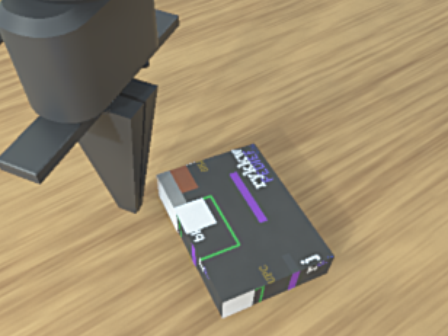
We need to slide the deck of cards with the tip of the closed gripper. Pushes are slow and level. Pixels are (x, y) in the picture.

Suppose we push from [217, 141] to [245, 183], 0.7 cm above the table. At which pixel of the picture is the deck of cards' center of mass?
[239, 223]

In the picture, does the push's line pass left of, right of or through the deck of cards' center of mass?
Right of it

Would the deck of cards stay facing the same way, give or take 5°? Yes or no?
No
